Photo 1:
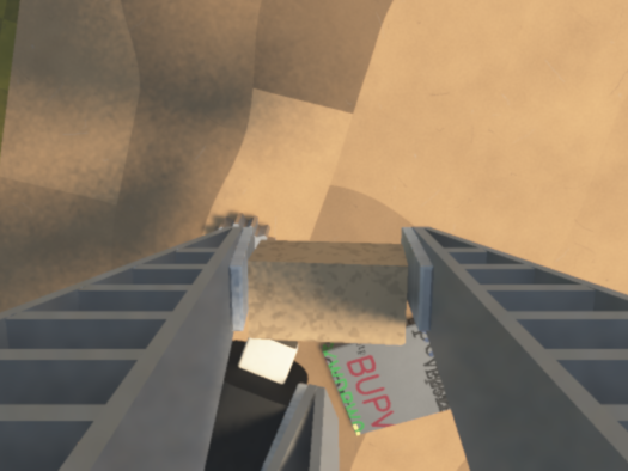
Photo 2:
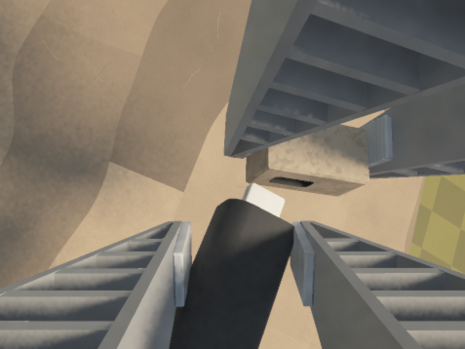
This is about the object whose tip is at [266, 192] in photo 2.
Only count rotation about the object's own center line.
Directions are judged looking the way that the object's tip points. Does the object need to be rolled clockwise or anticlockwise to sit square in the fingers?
Anticlockwise
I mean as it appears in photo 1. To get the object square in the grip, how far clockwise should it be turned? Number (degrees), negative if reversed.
22
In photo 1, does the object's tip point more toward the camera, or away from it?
Toward
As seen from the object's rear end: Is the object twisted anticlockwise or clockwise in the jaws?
Clockwise
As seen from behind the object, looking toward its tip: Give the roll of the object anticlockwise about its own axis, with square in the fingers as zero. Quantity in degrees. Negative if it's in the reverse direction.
-22
